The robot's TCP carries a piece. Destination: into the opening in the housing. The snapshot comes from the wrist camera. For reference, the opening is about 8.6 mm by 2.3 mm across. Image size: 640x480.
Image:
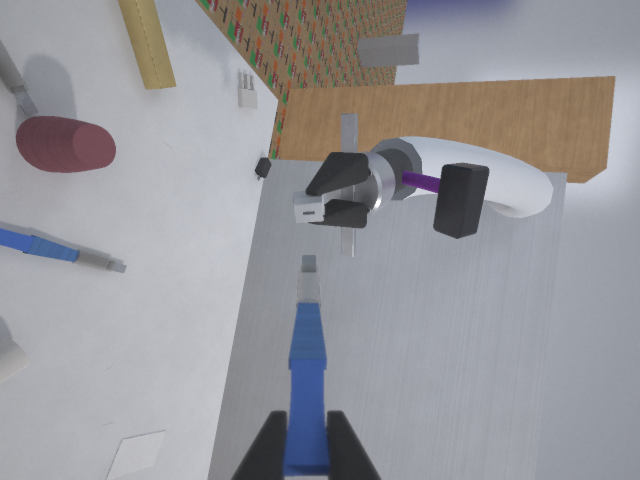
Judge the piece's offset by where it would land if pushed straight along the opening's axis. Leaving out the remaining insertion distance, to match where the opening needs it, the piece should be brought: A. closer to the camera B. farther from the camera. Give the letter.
A
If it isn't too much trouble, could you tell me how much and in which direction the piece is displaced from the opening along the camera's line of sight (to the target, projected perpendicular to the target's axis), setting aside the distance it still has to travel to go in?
1.2 mm away from the camera
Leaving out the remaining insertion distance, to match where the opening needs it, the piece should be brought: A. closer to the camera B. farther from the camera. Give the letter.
A
